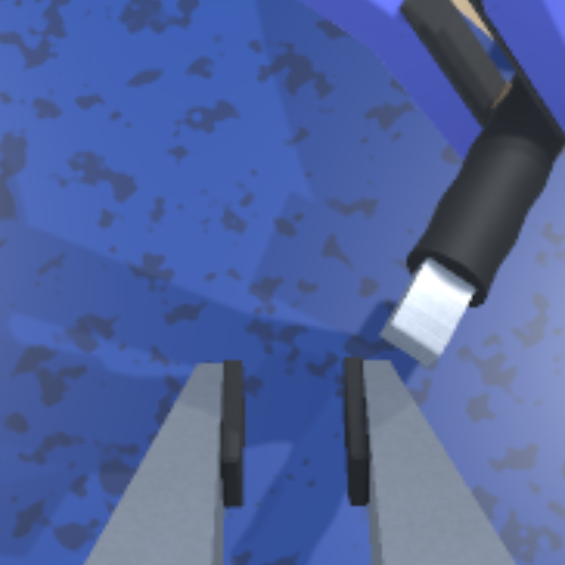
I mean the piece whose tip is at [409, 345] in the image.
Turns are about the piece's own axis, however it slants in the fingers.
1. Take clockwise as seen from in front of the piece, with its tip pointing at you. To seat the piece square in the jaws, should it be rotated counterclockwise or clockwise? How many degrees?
28.3° clockwise
